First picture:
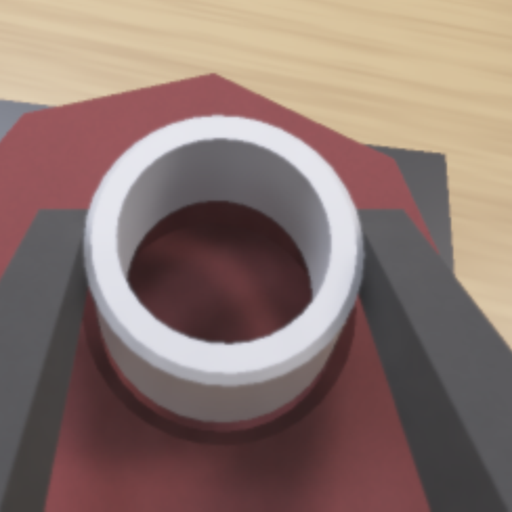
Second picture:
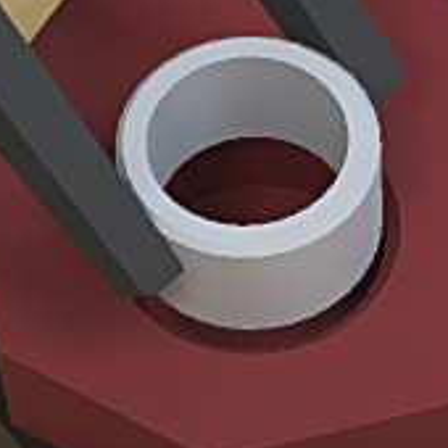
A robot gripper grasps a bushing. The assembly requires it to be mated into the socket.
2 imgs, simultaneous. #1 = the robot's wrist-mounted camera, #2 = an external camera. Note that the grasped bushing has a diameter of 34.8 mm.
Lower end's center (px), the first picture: [218, 287]
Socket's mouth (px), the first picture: [218, 291]
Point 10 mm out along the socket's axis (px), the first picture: [220, 265]
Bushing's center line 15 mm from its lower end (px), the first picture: [222, 245]
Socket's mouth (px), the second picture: [254, 227]
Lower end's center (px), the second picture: [253, 218]
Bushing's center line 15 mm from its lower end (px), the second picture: [248, 157]
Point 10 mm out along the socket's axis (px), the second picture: [251, 187]
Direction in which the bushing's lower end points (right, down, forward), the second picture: [0.07, 0.58, 0.81]
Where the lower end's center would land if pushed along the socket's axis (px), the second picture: [254, 227]
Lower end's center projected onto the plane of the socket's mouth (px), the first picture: [218, 292]
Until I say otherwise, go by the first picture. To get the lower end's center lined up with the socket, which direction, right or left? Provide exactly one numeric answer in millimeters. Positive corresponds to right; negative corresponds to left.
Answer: 0.0
